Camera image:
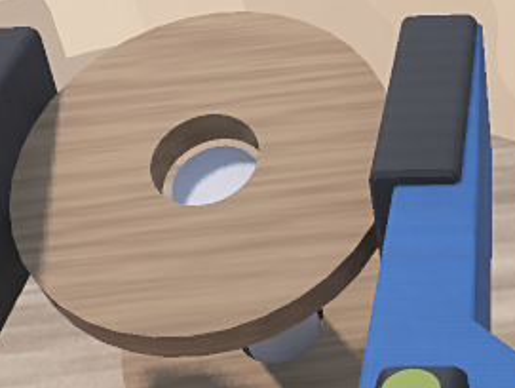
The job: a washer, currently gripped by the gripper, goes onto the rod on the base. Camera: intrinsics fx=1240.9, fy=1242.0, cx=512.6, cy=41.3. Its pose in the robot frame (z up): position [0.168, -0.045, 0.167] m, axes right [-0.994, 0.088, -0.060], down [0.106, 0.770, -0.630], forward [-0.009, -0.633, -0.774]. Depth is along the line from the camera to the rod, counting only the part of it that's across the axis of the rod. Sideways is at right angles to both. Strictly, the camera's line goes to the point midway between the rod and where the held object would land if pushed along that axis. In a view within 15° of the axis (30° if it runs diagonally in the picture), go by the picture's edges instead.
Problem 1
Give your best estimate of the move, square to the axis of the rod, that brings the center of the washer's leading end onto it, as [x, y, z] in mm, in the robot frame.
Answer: [0.0, -0.1, 0.0]

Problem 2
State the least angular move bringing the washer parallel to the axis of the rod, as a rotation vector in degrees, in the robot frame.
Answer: [0, 0, 0]

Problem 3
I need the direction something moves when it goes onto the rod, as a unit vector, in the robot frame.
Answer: [0.00, 0.00, -1.00]

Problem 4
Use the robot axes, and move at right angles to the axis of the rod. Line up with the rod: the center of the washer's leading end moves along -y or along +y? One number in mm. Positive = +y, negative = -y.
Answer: -0.1

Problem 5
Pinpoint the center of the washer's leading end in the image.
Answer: (215, 182)

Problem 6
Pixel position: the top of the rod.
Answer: (216, 182)

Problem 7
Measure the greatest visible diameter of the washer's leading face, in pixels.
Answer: 388

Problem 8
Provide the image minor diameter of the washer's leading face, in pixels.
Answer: 303

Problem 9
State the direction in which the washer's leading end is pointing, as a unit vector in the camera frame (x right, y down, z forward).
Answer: [0.06, 0.63, 0.77]

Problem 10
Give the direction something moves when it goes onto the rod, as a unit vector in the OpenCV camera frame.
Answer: [0.06, 0.63, 0.77]

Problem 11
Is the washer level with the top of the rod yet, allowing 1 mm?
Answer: Yes

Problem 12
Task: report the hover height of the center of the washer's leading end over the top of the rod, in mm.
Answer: 0.2

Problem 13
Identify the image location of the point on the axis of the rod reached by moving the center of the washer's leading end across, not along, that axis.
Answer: (215, 182)

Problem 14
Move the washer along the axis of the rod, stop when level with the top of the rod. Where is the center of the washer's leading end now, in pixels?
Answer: (216, 183)

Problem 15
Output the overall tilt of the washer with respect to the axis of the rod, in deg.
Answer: 0
